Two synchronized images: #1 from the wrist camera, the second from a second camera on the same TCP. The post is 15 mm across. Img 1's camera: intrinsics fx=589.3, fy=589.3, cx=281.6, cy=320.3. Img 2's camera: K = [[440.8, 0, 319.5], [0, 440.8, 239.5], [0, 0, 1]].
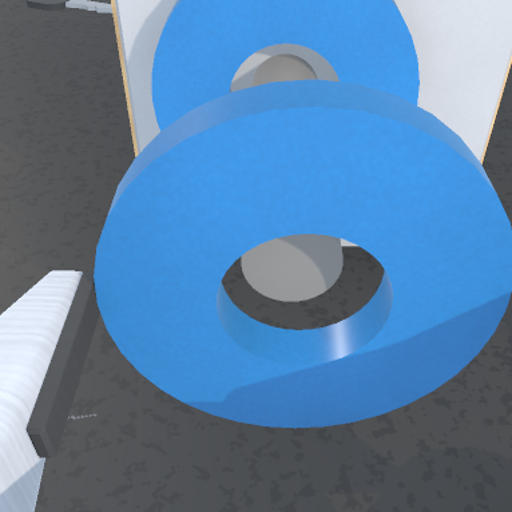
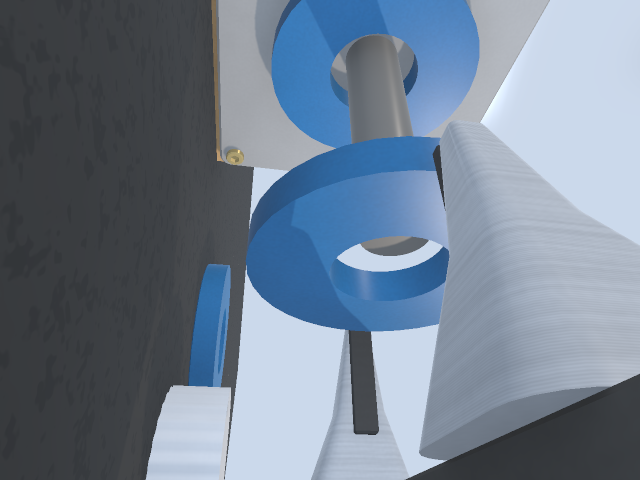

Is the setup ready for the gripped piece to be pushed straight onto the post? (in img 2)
Yes. It's lined up and straight, so push it straight on.
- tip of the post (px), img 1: [292, 263]
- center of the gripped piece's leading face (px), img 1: [302, 271]
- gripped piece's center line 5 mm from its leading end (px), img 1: [303, 293]
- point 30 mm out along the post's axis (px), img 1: [299, 433]
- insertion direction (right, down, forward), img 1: [-0.01, -0.69, 0.72]
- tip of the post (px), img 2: [395, 236]
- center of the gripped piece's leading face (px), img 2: [387, 240]
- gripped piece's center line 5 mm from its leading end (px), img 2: [389, 261]
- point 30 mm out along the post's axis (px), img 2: [414, 382]
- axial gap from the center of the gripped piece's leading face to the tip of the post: 0.3 mm
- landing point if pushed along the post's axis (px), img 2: [387, 239]
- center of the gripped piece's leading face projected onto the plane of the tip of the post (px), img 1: [302, 270]
